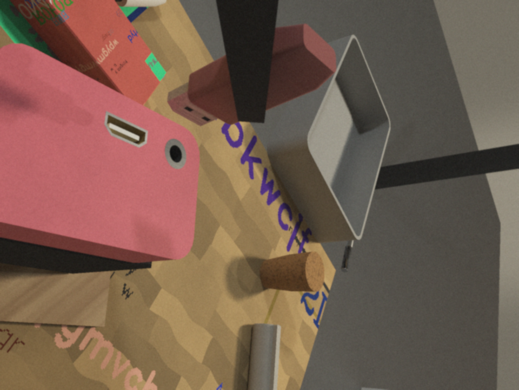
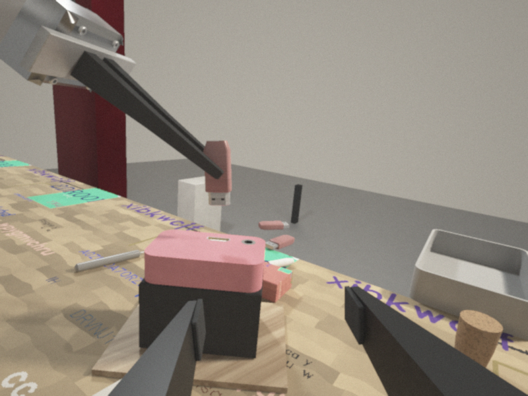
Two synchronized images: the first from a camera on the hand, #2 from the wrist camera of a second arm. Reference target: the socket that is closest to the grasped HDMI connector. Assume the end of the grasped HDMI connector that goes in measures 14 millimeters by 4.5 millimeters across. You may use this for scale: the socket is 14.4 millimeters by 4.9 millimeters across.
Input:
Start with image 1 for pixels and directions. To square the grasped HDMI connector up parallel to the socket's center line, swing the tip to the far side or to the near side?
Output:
near side
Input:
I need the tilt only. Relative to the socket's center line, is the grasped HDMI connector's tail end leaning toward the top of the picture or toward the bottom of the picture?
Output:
up
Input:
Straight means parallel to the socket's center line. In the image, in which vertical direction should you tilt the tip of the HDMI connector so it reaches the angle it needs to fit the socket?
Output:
Up
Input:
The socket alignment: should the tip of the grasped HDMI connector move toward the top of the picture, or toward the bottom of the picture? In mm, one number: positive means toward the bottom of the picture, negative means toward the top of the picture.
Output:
0.5
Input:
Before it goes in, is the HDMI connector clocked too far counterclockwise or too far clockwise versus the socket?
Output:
clockwise
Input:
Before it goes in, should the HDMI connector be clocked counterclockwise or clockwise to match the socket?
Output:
counterclockwise
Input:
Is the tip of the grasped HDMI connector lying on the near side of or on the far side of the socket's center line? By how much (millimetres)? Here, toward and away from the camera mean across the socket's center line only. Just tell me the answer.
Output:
0.6 mm to the near side
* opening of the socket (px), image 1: (126, 131)
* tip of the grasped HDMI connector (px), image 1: (187, 111)
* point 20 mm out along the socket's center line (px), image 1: (176, 116)
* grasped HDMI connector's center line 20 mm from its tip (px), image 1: (243, 85)
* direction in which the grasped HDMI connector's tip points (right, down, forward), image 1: [-0.76, 0.22, 0.61]
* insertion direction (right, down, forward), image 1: [-0.82, 0.13, 0.55]
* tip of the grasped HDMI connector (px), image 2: (219, 204)
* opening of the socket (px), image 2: (218, 239)
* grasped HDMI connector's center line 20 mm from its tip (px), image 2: (218, 175)
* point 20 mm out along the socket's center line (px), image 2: (219, 211)
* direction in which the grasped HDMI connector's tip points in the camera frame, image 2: [0.01, 0.99, 0.17]
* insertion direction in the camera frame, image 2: [-0.09, 0.97, 0.24]
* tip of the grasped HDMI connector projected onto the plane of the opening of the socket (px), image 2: (217, 239)
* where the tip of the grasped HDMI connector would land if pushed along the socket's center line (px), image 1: (124, 130)
